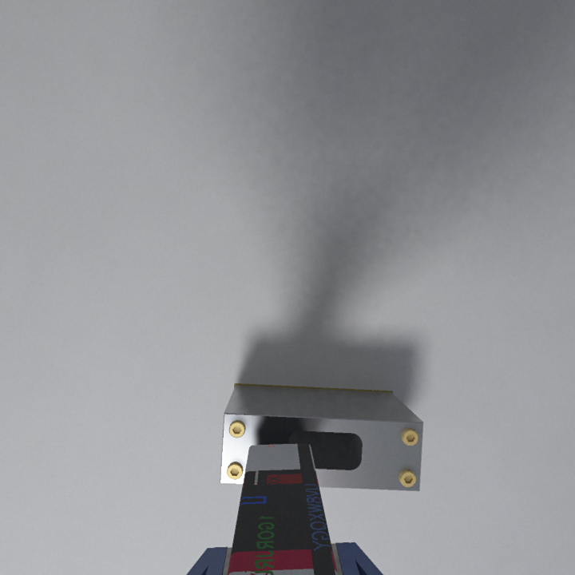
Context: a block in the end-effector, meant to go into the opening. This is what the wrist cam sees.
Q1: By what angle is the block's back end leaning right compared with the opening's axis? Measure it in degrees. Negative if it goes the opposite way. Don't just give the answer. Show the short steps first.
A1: Tip at x=280, y=455
50 mm back along its center line: x=281, y=548
If it were straight, that would be at x=281, y=547
The difference has a component of 0.1 px left
At about 4.24 px/mm, that's 0.1 / 4.24 = 0.0 mm
Its back end leans asin(0.0 / 50) = 0° that way
Final answer: 0
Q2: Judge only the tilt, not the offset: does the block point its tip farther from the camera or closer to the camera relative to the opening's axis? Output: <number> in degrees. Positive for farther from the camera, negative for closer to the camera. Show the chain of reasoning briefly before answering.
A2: If it were straight, the block would be seen about 23° from end-on
It's seen about 24° from end-on
Its back end leans 24 - 23 = 1° farther from the camera, so its tip points closer to the camera
Final answer: -1
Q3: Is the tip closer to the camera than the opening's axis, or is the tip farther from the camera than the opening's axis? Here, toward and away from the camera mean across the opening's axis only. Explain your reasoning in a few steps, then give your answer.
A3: Tip at x=280, y=455, opening at x=325, y=450
Gap along the axis ≈ 6.4 mm
Pushed straight in, it lands at x=279, y=448
Its miss has a component of 9.5 px closer to the camera
Scale that way ≈ 2.61 px/mm
Offset = 9.5 / 2.61 = 3.6 mm
Final answer: closer
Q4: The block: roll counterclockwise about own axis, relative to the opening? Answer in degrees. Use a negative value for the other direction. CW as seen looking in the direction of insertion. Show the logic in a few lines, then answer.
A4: Across its tip, its midline runs from x=248, y=456 to x=311, y=454
Matched to the opening, that would run from x=248, y=454 to x=310, y=457
So it's rolled about 4° counterclockwise
Final answer: 4
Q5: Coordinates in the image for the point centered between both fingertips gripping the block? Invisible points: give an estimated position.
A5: x=281, y=554
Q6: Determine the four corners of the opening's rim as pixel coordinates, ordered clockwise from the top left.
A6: x=289, y=430, x=363, y=433, x=361, y=470, x=287, y=467
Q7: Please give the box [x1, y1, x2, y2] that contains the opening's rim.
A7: [287, 430, 363, 470]
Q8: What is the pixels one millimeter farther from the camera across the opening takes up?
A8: 2.6
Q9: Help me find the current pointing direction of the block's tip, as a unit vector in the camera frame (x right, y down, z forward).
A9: [-0.03, 0.00, 1.00]
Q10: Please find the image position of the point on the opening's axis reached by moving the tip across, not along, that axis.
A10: x=327, y=457
